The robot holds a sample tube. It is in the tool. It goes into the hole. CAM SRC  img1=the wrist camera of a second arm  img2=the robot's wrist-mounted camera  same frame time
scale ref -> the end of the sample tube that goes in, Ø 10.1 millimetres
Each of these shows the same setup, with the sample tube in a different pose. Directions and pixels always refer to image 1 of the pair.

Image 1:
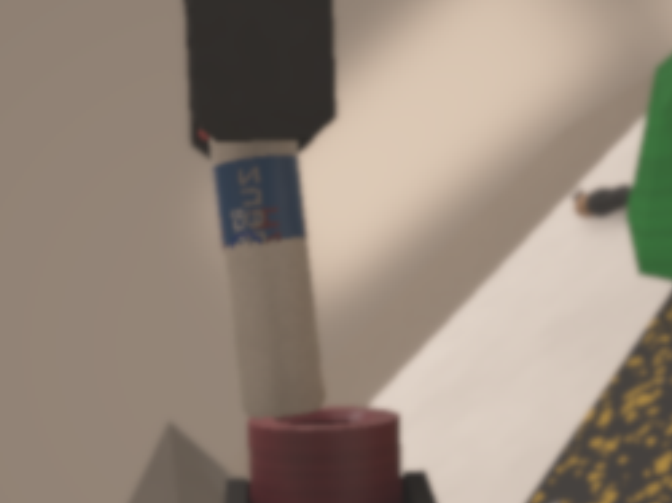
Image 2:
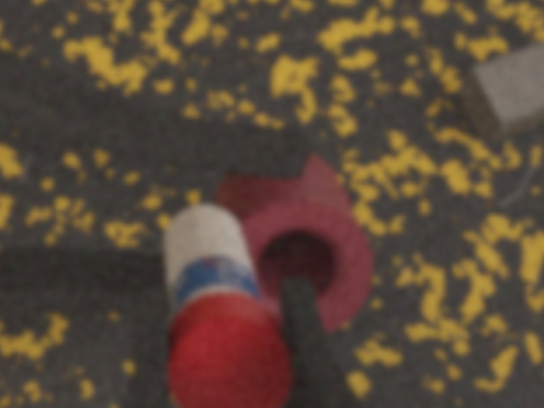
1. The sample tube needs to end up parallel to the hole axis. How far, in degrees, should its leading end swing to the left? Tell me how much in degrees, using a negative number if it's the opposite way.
4

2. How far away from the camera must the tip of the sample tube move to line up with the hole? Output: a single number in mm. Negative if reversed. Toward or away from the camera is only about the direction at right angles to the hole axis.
13

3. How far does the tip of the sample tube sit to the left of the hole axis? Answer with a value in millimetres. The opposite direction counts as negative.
5

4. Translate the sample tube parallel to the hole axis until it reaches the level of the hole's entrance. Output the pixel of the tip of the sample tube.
(285, 435)

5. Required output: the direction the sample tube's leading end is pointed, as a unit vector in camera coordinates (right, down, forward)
[0.12, 0.99, 0.05]

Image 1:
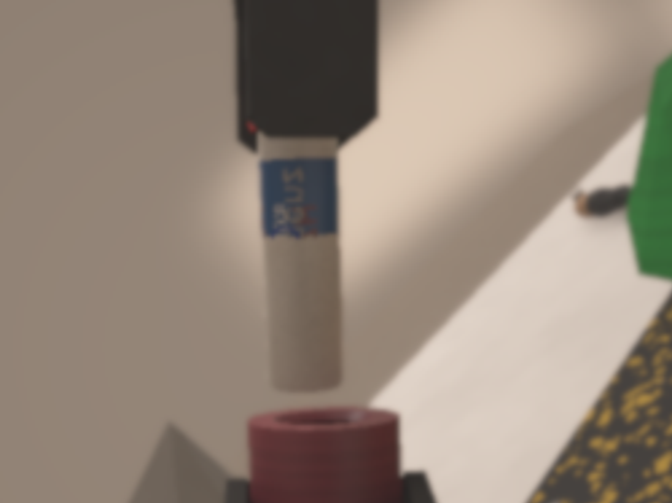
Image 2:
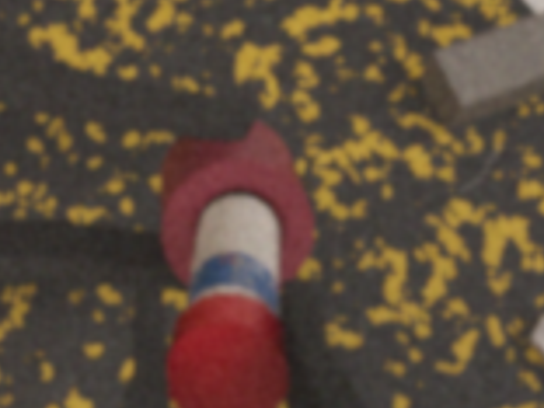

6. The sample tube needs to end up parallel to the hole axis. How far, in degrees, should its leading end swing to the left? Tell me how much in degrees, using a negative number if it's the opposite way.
-1

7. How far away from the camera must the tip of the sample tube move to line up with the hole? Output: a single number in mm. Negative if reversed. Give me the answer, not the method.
1

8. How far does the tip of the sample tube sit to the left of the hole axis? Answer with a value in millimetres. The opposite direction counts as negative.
2

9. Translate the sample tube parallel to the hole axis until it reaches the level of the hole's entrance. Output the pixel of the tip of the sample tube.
(307, 418)

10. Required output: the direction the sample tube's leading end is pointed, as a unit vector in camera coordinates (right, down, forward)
[0.04, 0.98, 0.17]

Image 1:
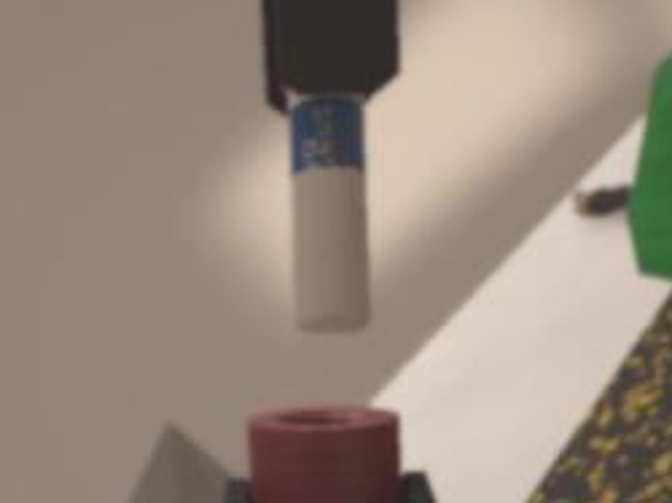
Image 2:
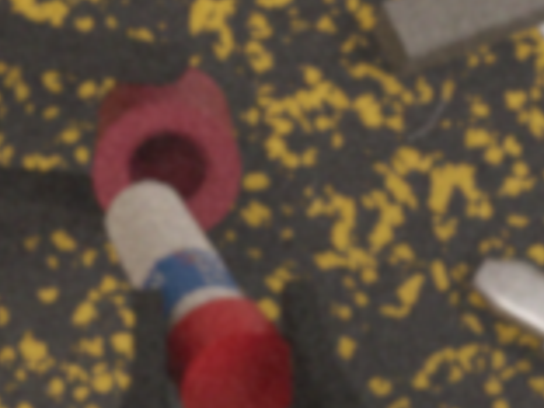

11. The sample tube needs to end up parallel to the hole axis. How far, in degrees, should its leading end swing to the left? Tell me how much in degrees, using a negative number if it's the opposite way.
-1

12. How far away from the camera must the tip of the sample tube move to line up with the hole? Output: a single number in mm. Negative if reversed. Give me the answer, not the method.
3

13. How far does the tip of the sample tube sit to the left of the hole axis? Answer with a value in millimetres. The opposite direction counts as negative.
-2

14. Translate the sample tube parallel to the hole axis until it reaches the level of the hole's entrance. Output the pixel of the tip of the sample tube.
(336, 420)

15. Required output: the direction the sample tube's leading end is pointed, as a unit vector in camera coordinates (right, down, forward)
[0.01, 0.98, -0.18]

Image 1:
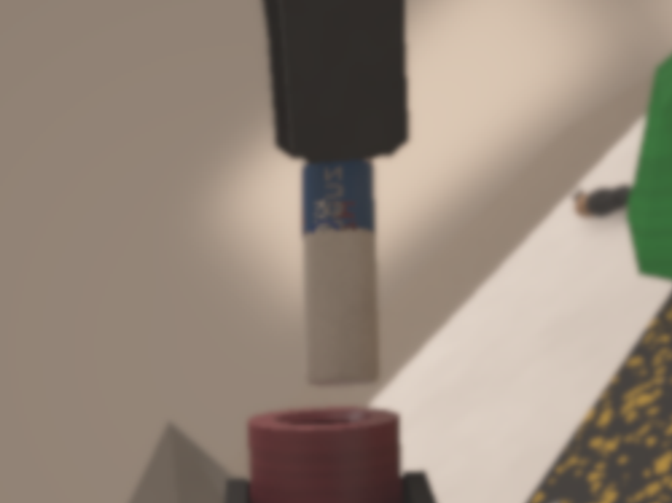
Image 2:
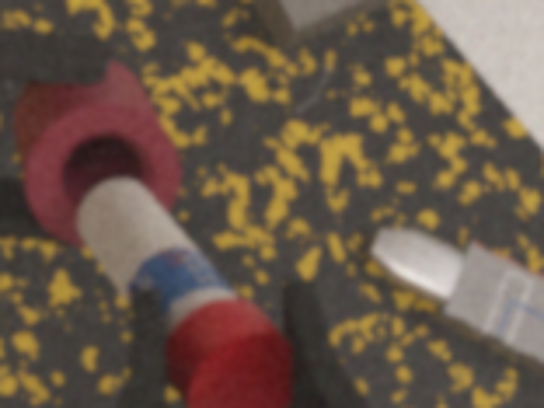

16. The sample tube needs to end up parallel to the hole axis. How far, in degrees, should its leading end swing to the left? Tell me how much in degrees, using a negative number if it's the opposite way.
-1

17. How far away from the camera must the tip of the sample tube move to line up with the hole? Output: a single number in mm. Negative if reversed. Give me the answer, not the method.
-1

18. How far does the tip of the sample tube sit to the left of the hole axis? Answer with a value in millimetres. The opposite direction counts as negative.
-3

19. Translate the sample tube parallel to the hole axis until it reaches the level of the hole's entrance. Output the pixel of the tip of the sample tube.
(343, 415)

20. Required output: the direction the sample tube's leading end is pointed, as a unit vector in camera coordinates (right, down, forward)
[0.01, 0.99, -0.11]

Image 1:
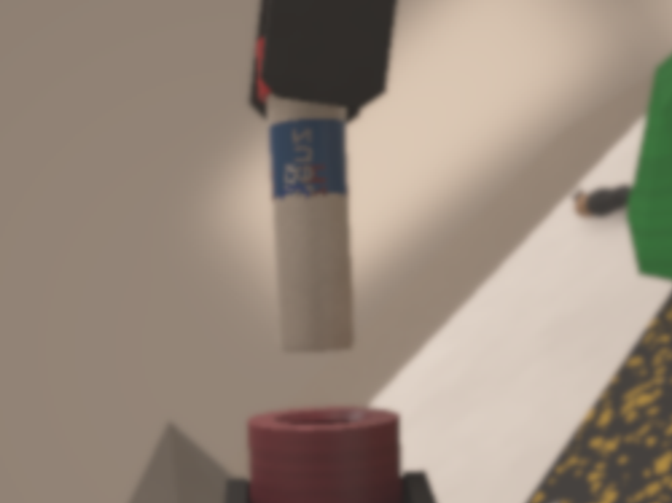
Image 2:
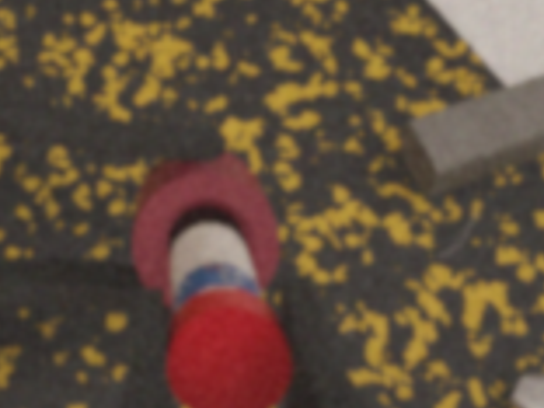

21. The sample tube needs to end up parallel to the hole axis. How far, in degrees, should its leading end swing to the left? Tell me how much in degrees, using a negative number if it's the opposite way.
0

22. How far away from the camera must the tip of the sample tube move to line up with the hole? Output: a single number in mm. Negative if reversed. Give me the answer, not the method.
0

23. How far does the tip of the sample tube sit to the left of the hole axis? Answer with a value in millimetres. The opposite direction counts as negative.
0

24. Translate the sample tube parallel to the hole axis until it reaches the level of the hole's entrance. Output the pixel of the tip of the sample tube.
(320, 417)

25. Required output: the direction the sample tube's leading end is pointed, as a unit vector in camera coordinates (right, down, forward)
[0.05, 1.00, 0.06]
